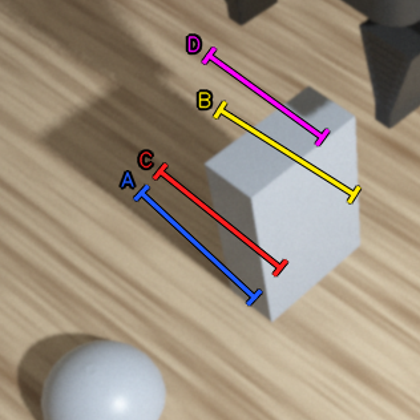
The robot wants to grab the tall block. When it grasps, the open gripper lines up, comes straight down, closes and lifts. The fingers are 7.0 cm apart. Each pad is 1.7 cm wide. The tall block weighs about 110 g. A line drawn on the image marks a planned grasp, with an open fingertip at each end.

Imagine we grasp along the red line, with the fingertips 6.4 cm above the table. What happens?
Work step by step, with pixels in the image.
Open fingertips: (160, 171) and (280, 267)
Way in: clear.
The fingers overlap it by 2.0 cm from their tips.
Width at the pads: 2.4 cm
Once gripped, the pads press on it head-on.
Weight: about 110 g
Center of mass: (289, 208), 2.8 cm horizontally from the middle of where it's gripped
The pads can hold that.
Answer: It's held firmly, and lifts cleanly.
